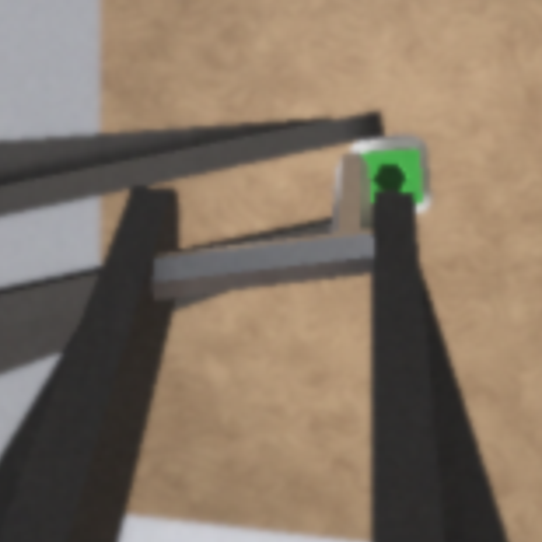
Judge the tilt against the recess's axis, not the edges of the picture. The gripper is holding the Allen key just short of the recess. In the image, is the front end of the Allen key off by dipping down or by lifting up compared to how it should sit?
up

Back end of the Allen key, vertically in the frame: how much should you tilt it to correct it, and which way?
6.6°, up

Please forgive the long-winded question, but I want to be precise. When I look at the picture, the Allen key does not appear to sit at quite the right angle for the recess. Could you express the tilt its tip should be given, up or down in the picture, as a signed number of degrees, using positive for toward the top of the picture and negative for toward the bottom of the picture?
-6.6°

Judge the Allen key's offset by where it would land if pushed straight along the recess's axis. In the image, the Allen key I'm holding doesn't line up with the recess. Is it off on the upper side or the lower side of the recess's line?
upper

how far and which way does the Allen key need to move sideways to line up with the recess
5 mm right

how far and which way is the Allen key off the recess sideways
5 mm left

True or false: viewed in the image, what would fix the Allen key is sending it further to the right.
True
